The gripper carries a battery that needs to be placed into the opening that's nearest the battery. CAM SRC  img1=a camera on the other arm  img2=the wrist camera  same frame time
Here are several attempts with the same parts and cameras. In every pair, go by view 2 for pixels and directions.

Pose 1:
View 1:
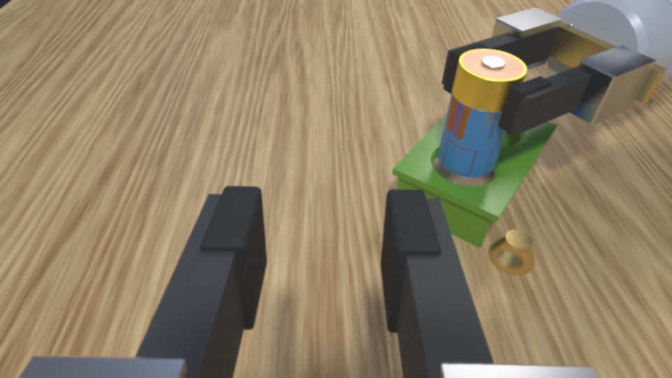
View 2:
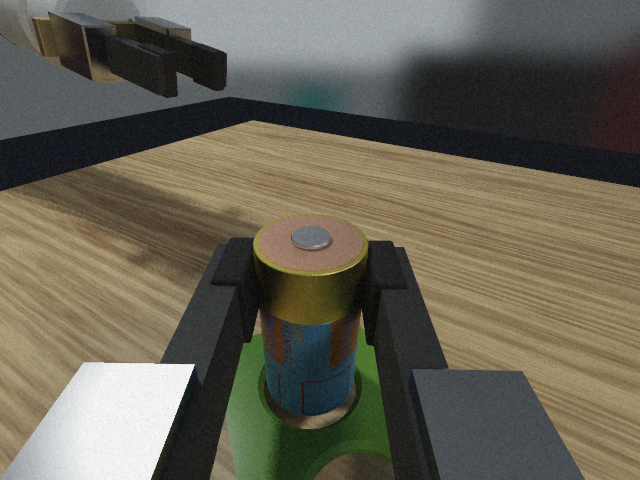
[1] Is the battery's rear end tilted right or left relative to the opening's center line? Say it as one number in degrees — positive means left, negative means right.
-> 0

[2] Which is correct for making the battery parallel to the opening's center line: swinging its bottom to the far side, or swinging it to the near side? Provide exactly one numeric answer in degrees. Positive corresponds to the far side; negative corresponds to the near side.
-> 0

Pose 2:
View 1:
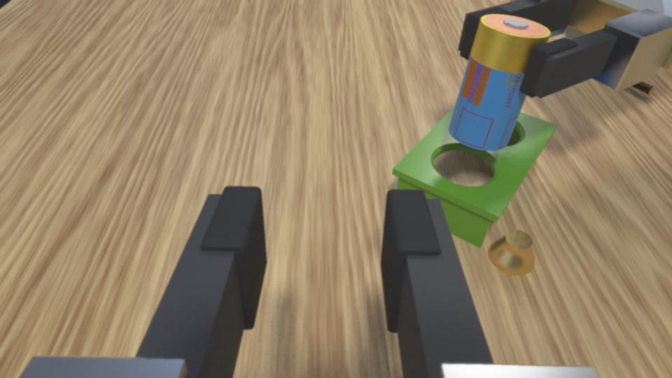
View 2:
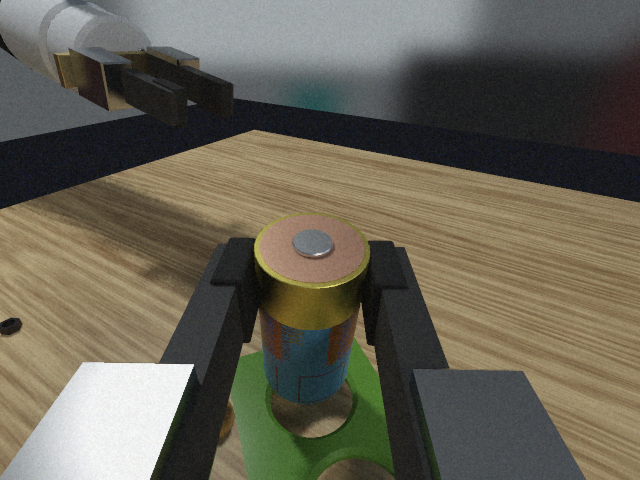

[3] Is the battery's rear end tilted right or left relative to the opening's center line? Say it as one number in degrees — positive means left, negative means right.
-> -2

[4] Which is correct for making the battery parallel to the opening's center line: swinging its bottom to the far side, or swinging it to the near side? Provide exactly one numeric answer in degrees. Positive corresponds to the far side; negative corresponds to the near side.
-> -7
